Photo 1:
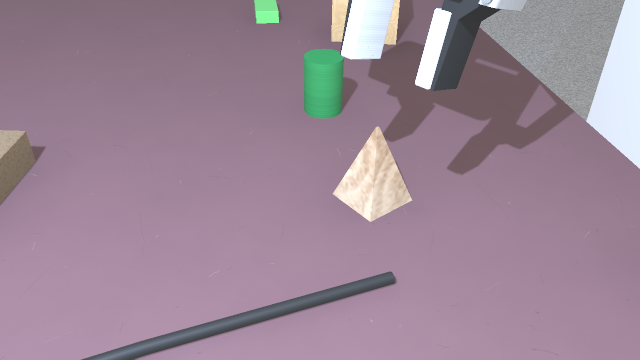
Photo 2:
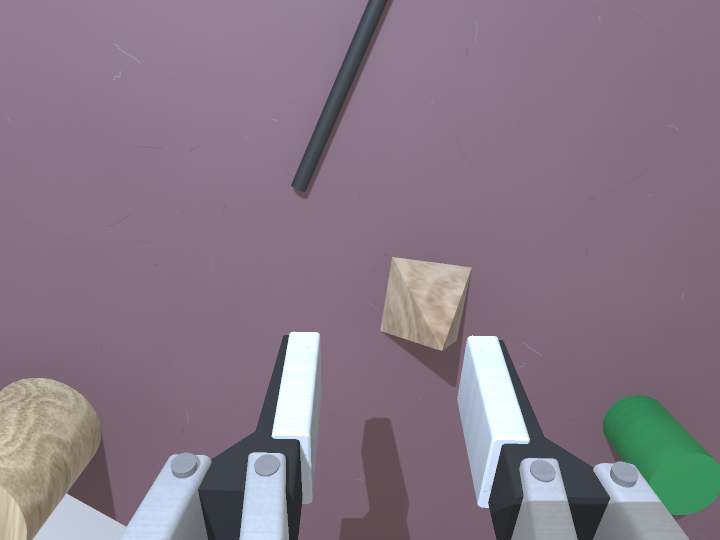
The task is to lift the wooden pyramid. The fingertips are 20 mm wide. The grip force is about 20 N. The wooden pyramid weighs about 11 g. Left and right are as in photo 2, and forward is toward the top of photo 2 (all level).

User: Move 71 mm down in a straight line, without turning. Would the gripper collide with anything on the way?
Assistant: Yes.
